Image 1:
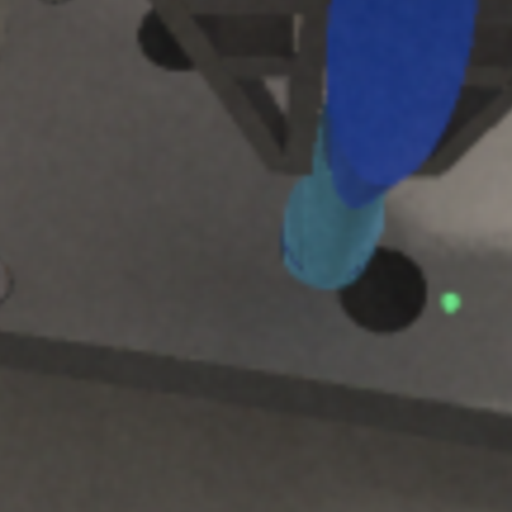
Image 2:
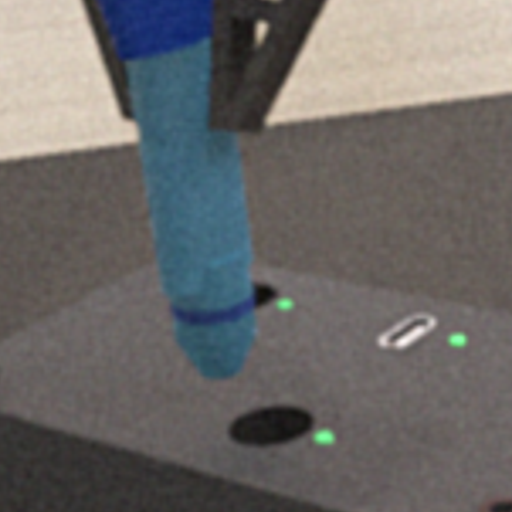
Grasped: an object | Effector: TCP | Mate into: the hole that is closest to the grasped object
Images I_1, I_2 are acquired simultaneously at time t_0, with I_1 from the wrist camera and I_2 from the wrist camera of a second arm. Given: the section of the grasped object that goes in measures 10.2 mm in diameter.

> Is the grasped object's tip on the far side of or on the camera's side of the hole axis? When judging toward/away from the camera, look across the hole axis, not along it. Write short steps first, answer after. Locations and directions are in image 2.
Image 2: tip at (221, 370), hole at (271, 425)
Image 1: tip at (321, 257), hole at (382, 290)
Let g be the gap along the axis, d the offset away from image 2's camera, and s the offset to the right in image 2
s ≈ -5.1 mm
In image 2 it looks 7.8 mm out along the axis: 0.89 g + 0.46 d + 0.01 s = 7.8
In image 1 it looks -8.0 mm across the axis (right is positive): -0.83 d + 0.56 s = -8.0
Solving: g = 5.6 mm, d = 6.2 mm
Final answer: Far side

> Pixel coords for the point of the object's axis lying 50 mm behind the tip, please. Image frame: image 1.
(381, 74)

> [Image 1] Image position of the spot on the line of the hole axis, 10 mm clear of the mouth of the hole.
(392, 266)

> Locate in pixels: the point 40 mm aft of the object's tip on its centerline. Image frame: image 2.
(177, 55)

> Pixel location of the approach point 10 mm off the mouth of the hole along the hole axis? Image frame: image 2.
(260, 353)

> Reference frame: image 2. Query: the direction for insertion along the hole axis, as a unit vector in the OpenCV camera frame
[0.08, 0.87, 0.48]

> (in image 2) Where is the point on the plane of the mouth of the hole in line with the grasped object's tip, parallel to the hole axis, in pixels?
(227, 409)

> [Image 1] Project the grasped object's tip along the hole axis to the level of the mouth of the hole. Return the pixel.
(318, 271)
